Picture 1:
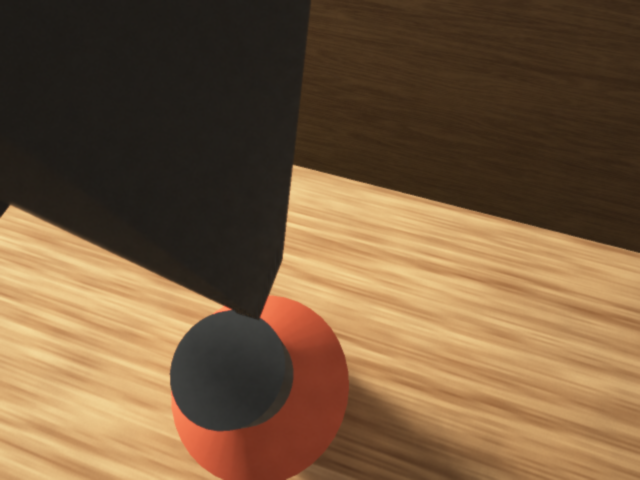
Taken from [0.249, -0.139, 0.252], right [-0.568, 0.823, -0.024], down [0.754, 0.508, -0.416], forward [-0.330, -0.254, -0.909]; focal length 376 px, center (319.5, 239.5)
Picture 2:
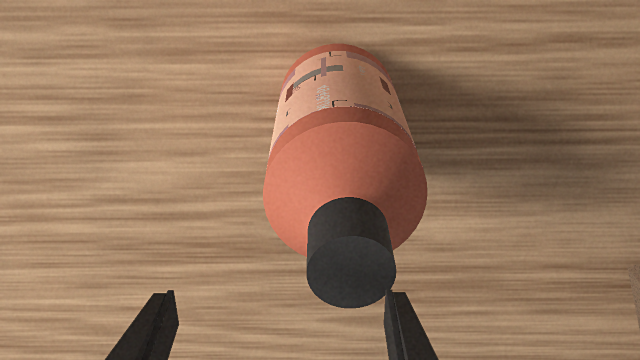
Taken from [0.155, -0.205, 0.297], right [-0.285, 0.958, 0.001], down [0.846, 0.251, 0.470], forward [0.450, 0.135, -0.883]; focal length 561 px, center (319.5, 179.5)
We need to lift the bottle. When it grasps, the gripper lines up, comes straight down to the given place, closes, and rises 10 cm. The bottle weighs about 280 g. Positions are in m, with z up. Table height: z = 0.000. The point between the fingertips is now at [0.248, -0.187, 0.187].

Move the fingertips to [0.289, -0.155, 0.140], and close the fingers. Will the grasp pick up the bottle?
No.
